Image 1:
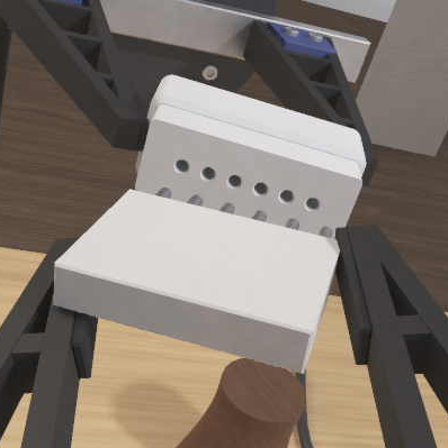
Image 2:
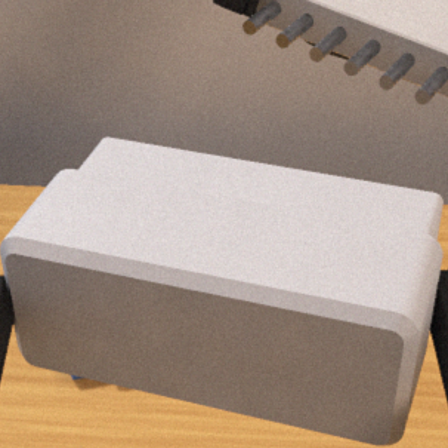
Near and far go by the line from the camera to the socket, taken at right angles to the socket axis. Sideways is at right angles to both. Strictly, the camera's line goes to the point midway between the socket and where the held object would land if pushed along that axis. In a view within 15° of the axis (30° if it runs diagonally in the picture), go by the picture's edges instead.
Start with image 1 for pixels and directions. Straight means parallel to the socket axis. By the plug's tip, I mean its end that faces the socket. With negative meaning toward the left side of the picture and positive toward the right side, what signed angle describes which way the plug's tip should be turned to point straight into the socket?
-12°
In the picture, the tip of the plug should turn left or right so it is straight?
left
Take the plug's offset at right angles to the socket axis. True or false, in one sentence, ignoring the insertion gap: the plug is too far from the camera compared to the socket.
False, it is not too far from the camera.
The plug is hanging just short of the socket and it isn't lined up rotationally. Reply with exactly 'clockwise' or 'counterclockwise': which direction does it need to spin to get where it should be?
clockwise
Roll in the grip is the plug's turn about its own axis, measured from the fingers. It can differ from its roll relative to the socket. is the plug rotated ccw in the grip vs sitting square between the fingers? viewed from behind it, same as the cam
no
